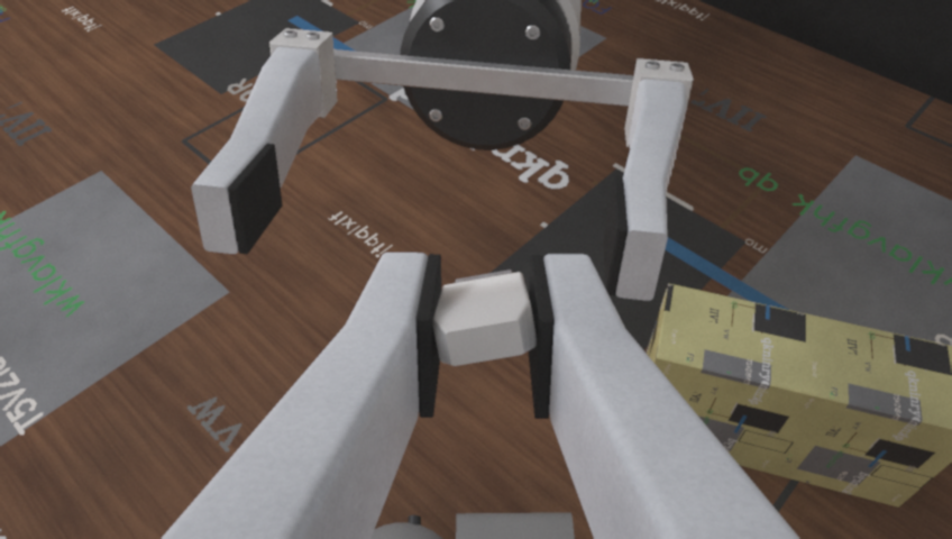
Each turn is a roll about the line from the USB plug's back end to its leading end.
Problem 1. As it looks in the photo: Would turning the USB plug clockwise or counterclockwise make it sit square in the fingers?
Clockwise
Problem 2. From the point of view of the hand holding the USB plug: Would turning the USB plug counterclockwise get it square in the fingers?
No
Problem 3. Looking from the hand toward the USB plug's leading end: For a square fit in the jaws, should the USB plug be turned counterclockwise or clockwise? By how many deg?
11 degrees clockwise
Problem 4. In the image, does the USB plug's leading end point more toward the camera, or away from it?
Away
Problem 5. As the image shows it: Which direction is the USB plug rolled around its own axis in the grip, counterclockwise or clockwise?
Counterclockwise
